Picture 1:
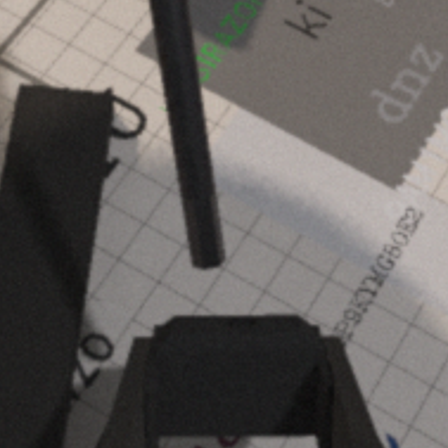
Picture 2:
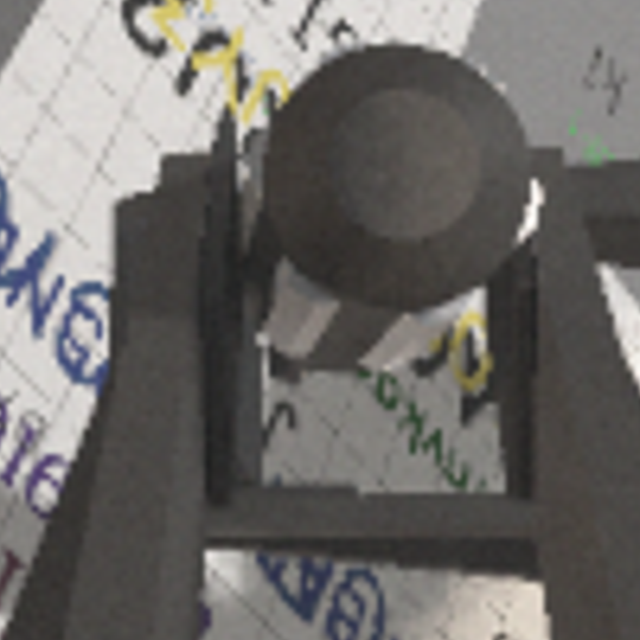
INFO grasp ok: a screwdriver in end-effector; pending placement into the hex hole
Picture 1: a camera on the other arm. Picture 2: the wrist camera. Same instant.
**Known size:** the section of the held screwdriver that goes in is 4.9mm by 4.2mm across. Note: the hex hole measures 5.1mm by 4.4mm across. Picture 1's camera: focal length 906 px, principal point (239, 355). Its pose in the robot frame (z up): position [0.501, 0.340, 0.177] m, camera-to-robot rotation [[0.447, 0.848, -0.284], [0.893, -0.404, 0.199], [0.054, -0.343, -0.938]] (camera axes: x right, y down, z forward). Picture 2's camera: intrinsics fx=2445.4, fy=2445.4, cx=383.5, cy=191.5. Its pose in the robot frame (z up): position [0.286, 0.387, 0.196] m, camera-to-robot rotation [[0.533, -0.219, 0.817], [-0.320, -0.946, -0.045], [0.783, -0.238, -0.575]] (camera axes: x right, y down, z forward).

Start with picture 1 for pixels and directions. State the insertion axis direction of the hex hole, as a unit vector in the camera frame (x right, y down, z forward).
[0.00, 0.94, 0.33]
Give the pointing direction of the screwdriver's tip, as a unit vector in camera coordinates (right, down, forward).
[0.13, 0.91, 0.40]
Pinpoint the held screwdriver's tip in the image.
(209, 265)
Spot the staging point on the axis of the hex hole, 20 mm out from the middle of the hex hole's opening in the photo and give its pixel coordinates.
(241, 191)
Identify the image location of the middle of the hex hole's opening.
(241, 322)
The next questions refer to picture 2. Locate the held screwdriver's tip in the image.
(290, 359)
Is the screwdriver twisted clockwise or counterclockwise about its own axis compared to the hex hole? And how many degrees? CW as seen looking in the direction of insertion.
Unclear from this view: probably between 11° clockwise and 18° counterclockwise. I'd look again from closer, or from another side.
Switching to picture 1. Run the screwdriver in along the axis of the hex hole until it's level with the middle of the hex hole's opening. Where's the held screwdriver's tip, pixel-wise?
(210, 344)
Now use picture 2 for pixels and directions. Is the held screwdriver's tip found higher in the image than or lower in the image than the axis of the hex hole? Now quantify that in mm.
4.4 mm lower
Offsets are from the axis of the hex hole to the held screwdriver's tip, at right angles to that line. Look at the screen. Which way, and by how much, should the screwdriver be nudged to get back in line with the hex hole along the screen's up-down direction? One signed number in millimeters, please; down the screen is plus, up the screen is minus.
-4.4 mm
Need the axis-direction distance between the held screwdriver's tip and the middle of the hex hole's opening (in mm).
11.6
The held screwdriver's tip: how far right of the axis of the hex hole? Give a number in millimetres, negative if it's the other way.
+10.9
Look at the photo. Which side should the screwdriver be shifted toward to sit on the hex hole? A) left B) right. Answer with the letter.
A
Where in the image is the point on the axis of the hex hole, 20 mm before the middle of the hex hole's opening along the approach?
(159, 284)
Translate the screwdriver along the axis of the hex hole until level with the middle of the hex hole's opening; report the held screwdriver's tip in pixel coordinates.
(293, 388)
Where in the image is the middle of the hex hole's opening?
(175, 340)
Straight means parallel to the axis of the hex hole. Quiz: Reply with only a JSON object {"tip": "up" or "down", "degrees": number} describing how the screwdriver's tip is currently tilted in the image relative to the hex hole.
{"tip": "up", "degrees": 8}
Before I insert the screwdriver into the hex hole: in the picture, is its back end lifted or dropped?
Dropped
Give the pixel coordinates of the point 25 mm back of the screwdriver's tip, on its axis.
(308, 328)
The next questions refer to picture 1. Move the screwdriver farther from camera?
Yes
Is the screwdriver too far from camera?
No
